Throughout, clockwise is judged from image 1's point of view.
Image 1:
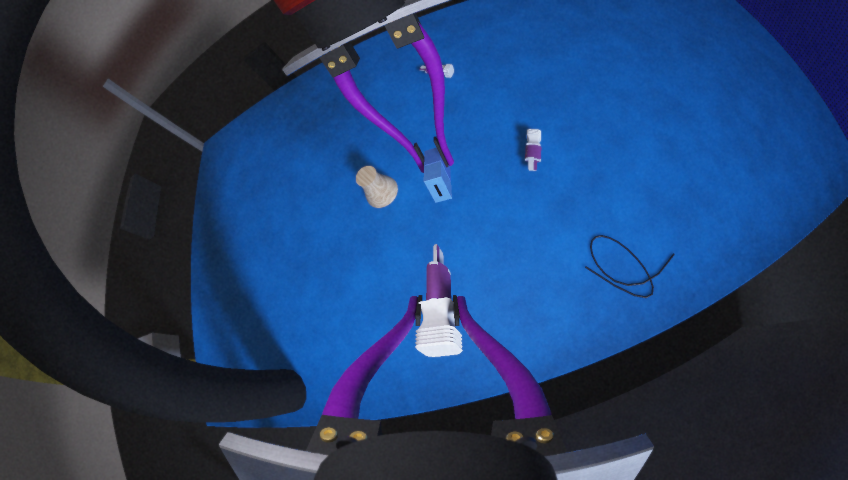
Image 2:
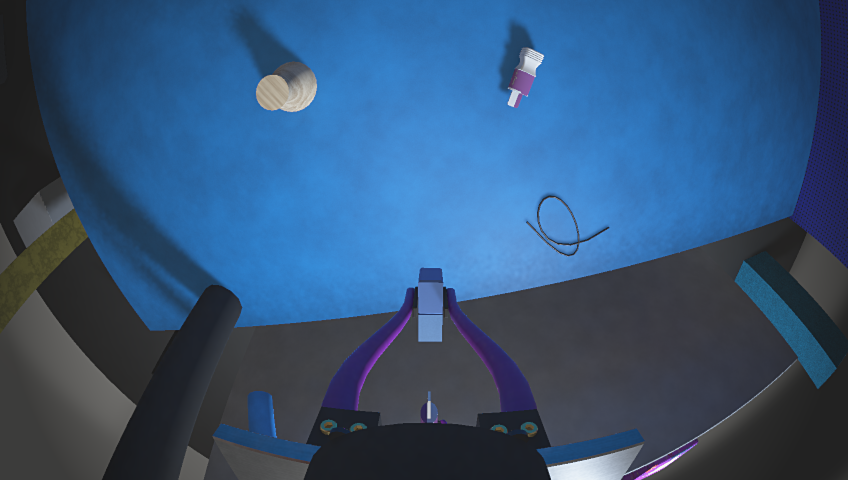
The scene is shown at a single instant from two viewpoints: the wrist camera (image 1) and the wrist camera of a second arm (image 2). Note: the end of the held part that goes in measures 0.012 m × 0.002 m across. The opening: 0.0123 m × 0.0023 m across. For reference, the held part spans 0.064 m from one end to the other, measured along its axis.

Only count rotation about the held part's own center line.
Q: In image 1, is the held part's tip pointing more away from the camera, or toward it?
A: away
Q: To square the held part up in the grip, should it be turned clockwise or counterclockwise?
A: clockwise
